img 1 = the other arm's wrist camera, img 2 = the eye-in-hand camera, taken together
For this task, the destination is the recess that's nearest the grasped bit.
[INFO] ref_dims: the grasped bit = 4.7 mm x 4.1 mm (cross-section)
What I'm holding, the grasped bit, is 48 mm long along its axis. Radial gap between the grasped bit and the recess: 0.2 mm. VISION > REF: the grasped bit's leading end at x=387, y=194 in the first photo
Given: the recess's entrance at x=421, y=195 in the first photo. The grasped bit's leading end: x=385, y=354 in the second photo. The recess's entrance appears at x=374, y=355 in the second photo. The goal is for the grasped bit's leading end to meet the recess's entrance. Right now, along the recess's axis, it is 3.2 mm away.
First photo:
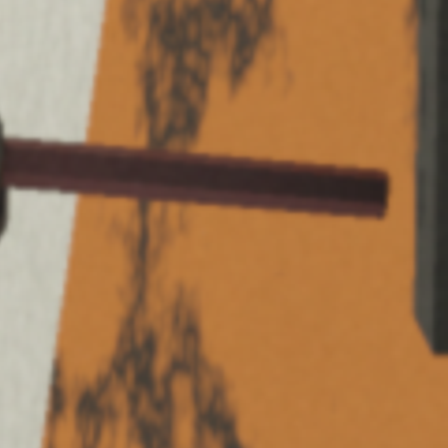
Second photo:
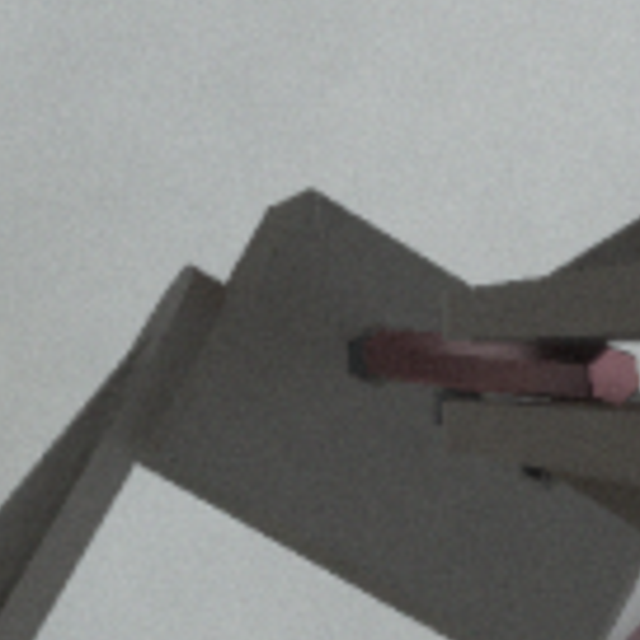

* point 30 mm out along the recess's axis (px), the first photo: x=88, y=194
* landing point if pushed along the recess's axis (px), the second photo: x=375, y=356
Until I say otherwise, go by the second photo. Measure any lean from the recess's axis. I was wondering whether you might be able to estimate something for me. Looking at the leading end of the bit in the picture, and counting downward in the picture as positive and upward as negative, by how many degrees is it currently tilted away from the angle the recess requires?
-6°
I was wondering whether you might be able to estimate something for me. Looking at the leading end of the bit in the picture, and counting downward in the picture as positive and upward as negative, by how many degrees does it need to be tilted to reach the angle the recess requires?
+6°
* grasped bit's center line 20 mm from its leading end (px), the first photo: x=166, y=176
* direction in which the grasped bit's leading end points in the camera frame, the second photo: [-0.38, -0.06, 0.92]
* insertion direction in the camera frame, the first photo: [0.98, 0.01, 0.17]
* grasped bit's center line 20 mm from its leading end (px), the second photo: x=467, y=362
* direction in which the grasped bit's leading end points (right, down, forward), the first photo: [0.97, 0.10, 0.23]
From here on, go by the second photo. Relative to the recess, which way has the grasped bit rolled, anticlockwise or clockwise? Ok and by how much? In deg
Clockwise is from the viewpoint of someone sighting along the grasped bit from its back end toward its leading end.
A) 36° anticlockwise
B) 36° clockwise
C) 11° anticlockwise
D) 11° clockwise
C
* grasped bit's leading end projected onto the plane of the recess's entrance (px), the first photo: x=421, y=195
